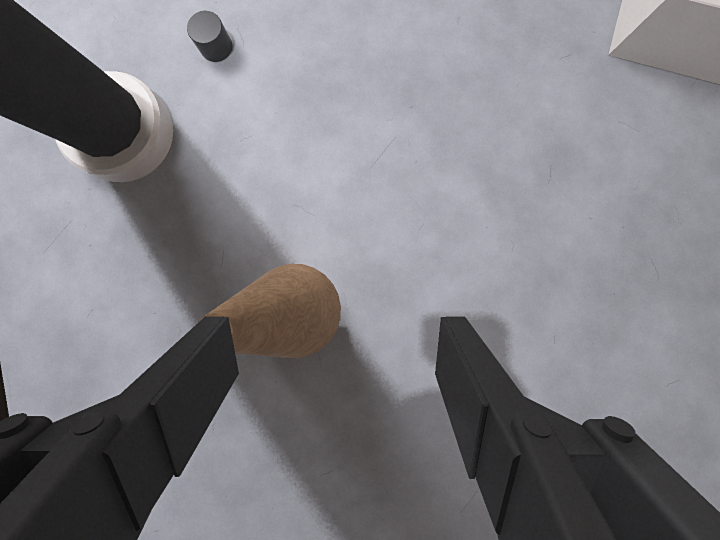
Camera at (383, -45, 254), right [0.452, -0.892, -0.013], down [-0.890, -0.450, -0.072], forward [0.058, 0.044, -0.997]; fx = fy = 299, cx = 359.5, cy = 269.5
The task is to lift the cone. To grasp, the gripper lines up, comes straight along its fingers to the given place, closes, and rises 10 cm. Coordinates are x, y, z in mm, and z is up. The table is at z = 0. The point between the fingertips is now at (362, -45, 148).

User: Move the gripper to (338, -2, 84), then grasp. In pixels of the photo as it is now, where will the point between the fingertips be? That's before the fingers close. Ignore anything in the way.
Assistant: (258, 328)

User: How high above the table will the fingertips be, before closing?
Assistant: 84 mm

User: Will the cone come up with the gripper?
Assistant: Yes

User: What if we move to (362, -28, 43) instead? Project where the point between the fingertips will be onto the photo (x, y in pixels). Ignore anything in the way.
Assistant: (328, 307)

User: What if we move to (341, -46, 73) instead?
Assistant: (332, 355)
